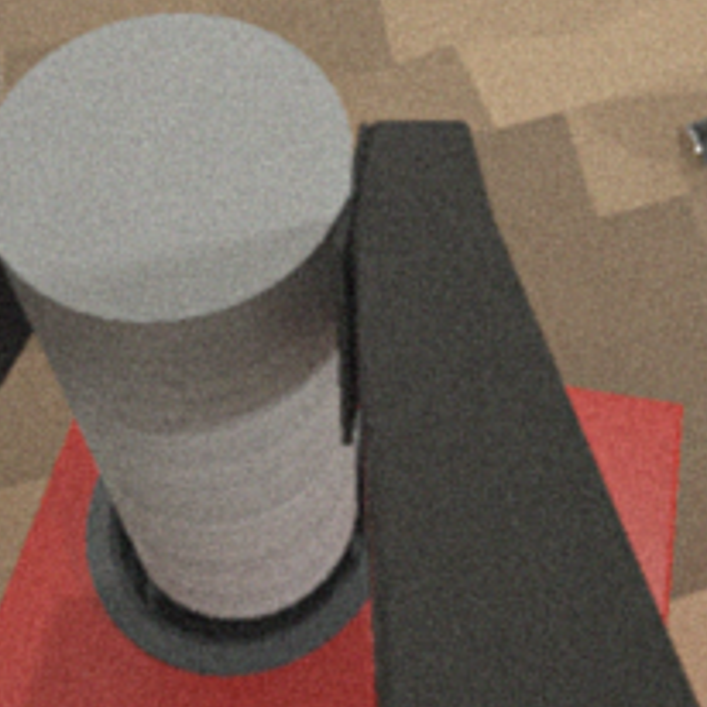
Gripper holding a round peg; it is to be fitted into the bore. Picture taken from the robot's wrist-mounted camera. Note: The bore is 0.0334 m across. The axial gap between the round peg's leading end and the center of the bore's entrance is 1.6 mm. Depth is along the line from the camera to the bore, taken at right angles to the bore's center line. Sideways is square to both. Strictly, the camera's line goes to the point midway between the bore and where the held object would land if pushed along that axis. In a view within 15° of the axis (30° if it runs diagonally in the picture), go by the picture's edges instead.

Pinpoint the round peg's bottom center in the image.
(245, 502)
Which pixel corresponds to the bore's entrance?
(242, 509)
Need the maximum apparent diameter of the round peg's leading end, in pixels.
231 px
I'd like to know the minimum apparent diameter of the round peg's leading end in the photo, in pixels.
212 px
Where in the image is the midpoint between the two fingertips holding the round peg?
(205, 208)
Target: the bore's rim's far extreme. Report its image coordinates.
(207, 405)
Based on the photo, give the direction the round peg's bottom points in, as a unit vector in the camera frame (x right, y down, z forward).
[-0.07, 0.59, 0.81]
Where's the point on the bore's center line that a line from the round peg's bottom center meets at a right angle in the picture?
(240, 504)
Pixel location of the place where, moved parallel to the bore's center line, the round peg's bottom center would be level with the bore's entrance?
(246, 507)
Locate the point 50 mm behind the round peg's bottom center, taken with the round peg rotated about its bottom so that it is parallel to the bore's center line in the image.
(180, 309)
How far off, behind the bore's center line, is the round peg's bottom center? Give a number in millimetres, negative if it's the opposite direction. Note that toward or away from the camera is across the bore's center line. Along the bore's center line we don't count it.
0
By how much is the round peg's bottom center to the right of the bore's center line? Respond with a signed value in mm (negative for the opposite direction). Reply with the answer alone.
1
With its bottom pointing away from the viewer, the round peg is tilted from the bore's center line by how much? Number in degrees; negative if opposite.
5
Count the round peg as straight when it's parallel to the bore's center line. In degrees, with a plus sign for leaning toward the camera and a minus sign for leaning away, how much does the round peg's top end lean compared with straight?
+5°
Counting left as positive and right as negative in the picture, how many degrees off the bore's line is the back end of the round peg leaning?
-2°
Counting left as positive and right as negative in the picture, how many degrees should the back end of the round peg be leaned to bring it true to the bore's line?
2°
